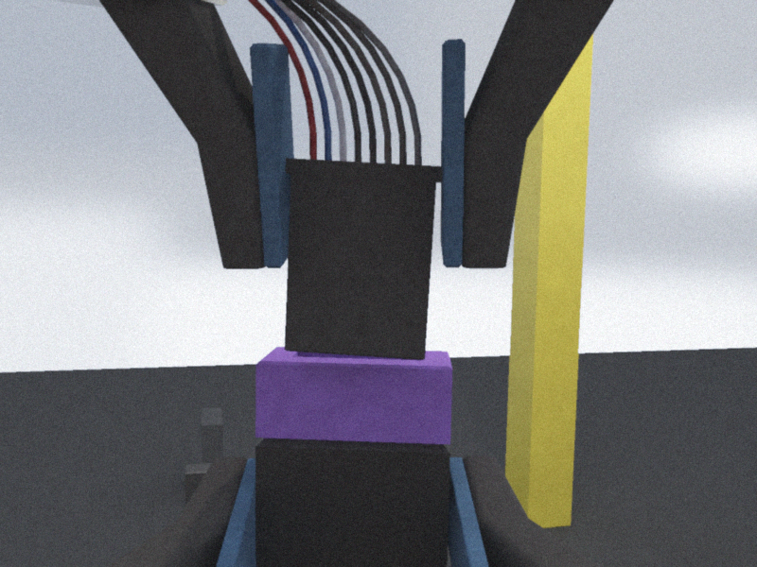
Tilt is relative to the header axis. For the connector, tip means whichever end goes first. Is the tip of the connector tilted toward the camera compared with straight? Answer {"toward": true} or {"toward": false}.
{"toward": false}
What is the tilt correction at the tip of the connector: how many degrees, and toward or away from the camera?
2° toward the camera
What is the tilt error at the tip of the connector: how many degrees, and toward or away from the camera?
2° away from the camera
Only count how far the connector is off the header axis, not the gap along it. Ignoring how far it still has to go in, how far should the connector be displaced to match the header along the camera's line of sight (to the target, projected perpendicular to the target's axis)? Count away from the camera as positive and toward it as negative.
+12 mm
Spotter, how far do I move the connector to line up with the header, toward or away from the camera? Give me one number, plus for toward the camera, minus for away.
-12 mm
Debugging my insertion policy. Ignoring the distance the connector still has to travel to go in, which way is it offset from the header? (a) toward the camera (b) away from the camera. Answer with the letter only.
a
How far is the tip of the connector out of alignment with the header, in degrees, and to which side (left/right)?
2 degrees, left
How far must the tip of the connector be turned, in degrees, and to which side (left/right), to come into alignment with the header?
2 degrees, right
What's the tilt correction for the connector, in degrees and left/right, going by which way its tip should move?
2° right
